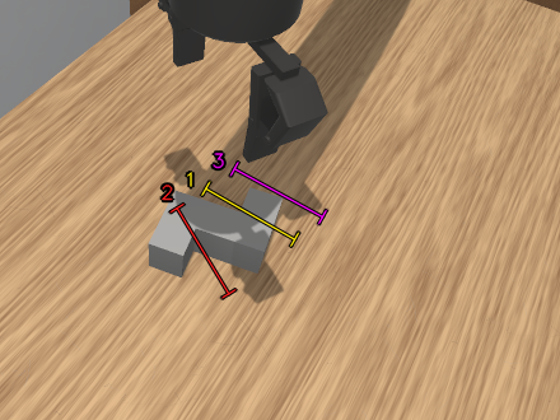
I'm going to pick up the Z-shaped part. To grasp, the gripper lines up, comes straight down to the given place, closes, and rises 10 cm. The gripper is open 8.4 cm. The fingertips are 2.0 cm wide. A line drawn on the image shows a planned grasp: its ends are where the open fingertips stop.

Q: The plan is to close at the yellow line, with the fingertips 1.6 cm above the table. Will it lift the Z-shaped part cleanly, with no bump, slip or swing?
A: Yes.
